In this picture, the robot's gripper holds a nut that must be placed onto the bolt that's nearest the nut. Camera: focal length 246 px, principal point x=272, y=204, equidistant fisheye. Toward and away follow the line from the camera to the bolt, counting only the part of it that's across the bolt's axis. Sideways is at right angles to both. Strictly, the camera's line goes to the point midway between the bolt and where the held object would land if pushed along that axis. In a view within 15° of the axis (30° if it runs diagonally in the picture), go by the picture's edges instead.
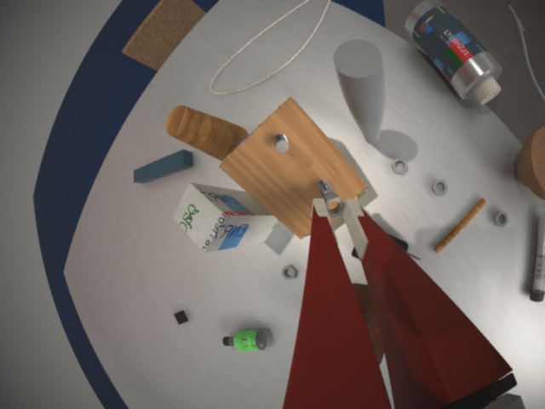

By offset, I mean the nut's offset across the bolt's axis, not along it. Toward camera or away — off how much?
5 mm away from the camera.
